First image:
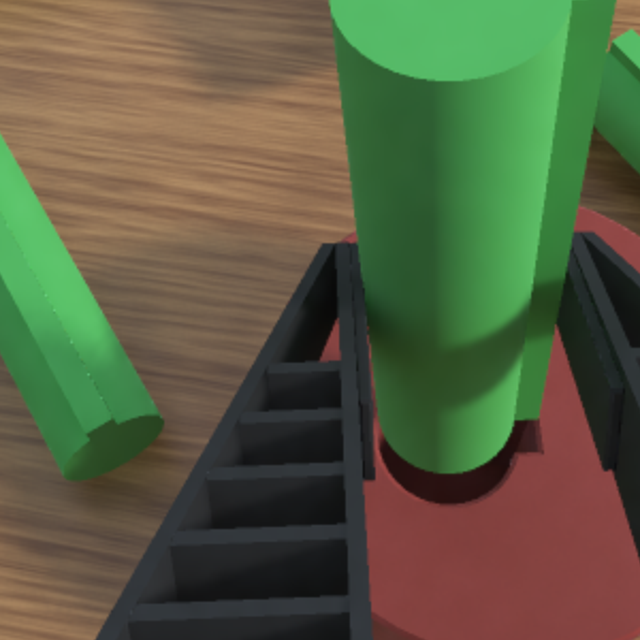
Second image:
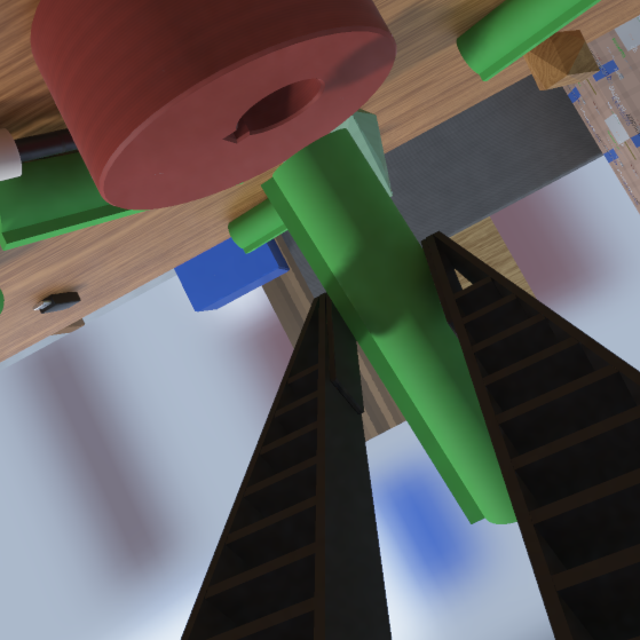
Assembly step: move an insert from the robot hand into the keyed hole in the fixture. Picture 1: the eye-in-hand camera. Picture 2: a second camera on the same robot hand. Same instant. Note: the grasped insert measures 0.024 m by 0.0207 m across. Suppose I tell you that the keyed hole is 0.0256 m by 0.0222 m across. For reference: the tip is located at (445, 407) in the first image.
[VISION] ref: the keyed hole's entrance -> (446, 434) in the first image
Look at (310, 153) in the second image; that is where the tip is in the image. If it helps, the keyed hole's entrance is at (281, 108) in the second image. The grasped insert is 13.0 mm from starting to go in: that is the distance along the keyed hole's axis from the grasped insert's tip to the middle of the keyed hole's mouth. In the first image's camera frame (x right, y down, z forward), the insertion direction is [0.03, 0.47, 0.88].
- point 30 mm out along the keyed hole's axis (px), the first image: (459, 370)
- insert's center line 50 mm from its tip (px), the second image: (424, 335)
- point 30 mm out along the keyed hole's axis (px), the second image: (340, 218)
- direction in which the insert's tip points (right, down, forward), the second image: [-0.53, -0.85, 0.05]
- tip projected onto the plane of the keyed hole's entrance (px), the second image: (284, 106)
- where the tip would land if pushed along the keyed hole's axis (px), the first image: (440, 432)
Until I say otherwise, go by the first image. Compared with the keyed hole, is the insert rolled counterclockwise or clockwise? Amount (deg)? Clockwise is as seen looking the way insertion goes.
0 degrees
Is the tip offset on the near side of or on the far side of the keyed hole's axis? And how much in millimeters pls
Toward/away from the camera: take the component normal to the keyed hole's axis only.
0 mm
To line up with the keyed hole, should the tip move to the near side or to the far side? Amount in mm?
0 mm
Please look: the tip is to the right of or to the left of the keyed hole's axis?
left
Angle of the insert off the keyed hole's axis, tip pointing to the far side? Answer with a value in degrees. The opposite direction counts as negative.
-4
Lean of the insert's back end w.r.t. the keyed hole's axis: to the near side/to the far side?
far side
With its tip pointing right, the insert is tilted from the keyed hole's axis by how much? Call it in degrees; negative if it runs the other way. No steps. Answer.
4
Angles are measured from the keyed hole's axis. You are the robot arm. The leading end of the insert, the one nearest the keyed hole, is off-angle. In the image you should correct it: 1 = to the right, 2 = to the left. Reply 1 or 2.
2
